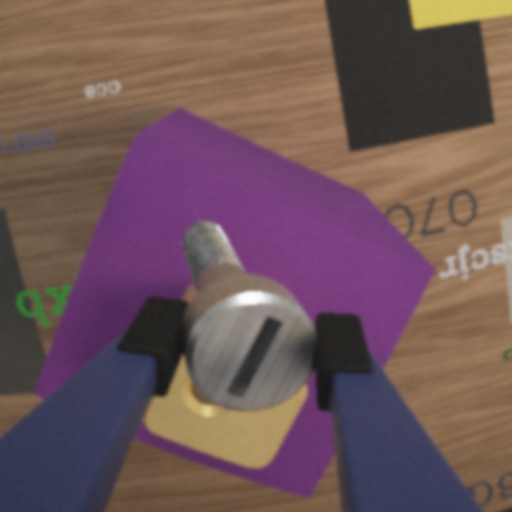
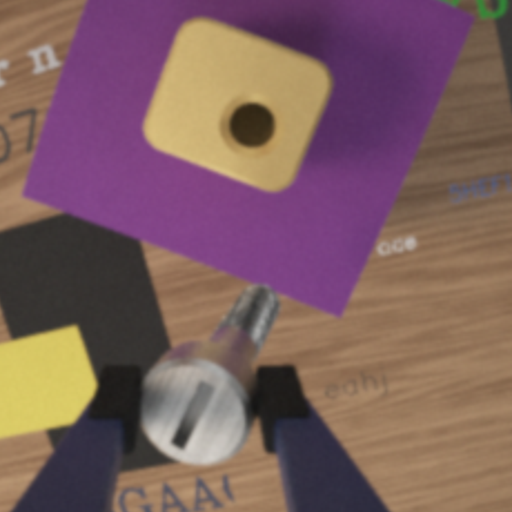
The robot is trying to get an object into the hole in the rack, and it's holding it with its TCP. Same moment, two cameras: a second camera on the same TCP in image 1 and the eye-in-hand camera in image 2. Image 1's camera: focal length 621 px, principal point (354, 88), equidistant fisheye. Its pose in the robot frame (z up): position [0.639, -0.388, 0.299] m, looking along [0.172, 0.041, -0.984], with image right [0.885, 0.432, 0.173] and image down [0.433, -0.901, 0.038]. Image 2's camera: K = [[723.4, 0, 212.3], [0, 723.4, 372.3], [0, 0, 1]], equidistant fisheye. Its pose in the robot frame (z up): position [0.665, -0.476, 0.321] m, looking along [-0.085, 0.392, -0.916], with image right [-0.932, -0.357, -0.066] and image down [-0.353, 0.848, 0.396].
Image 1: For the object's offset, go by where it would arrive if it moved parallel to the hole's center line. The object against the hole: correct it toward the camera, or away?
away
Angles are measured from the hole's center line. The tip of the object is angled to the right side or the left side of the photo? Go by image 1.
It is angled to the left side.
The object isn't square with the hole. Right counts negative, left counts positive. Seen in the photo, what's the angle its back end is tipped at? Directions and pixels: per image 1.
-10°
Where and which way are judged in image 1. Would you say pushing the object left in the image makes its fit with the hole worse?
Yes
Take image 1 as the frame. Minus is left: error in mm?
-6 mm
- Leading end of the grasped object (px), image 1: (203, 241)
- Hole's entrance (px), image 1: (210, 392)
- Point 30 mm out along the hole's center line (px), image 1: (205, 463)
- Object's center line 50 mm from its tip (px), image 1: (243, 334)
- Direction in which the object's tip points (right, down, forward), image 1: [-0.34, -0.05, 0.94]
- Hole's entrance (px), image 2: (252, 125)
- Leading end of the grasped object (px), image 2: (259, 303)
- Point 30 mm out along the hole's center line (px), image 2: (250, 136)
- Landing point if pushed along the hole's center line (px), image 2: (259, 300)
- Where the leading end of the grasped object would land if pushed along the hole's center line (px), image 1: (204, 238)
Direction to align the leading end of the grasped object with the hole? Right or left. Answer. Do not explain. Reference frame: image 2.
Left
